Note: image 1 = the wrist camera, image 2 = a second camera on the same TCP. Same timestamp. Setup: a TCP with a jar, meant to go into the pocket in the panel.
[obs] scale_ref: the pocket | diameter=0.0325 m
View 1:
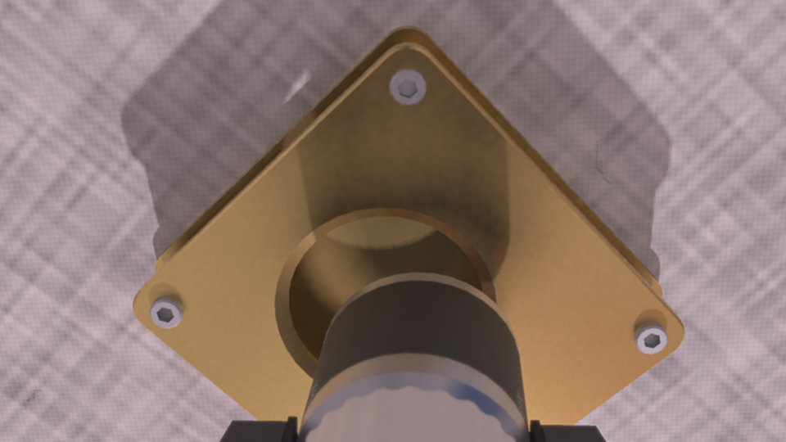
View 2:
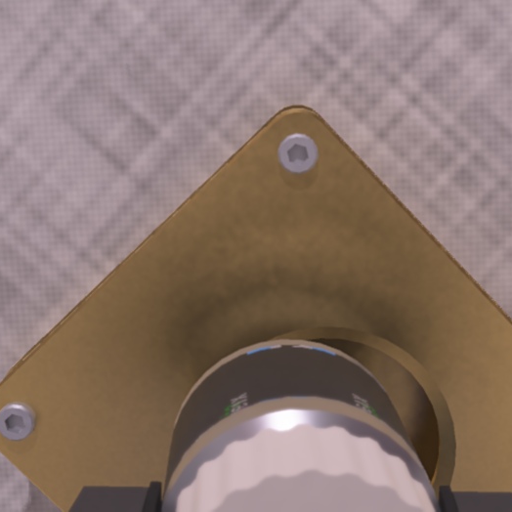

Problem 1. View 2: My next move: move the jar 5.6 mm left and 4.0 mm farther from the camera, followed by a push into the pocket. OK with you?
No. That move goes the wrong way. Swing the jar's rear end 3° left, pivoting on its leading end. Shift the jar 5.6 mm right and 4.0 mm farther from the camera. Then slide it straight in.
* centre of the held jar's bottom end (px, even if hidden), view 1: (421, 353)
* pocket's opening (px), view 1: (385, 310)
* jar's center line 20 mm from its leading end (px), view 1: (415, 430)
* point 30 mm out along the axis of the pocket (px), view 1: (380, 419)
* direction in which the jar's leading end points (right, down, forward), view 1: [0.07, -0.38, 0.92]
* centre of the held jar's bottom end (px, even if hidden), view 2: (286, 445)
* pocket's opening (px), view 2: (327, 451)
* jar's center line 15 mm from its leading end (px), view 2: (293, 491)
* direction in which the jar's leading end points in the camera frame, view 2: [-0.04, -0.18, 0.98]
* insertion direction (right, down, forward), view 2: [0.01, -0.18, 0.98]
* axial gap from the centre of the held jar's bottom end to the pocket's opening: 7.4 mm
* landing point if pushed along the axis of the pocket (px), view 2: (286, 426)
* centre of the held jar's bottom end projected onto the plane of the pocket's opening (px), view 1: (420, 330)
